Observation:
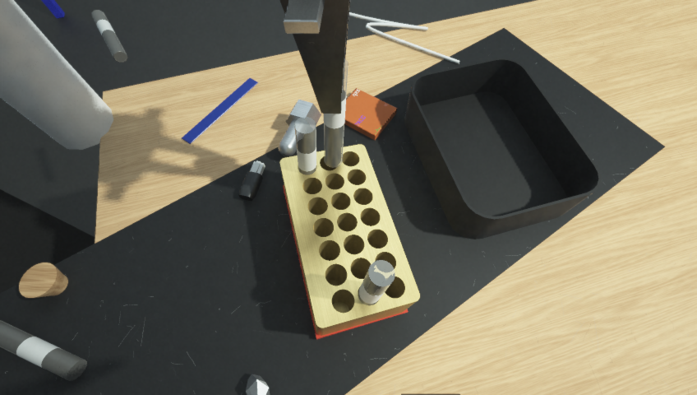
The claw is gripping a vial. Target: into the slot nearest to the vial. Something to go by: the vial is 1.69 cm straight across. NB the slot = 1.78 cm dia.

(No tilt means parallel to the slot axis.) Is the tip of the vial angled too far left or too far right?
Too far right
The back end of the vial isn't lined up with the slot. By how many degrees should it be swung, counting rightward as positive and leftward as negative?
+2°
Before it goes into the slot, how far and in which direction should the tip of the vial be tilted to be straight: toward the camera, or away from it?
2° away from the camera
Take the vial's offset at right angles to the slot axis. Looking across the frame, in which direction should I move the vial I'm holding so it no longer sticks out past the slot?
To the left.
